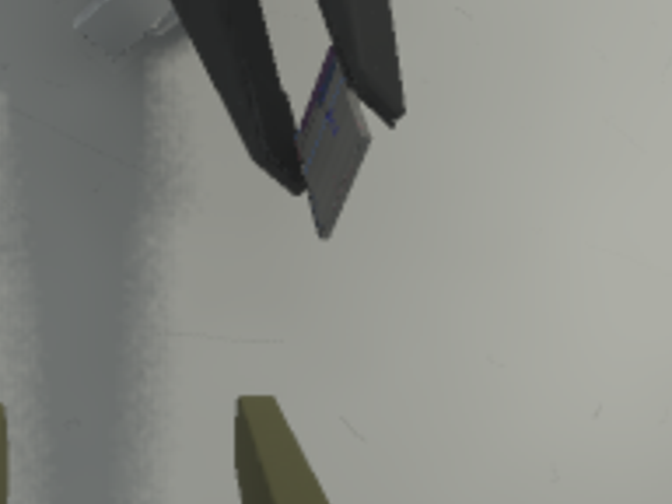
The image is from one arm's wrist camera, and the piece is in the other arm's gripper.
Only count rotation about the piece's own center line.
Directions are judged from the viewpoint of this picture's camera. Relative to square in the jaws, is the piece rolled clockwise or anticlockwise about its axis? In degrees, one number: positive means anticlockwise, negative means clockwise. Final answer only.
31.6
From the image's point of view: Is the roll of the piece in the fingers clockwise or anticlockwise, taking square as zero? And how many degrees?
Anticlockwise, 31.6°
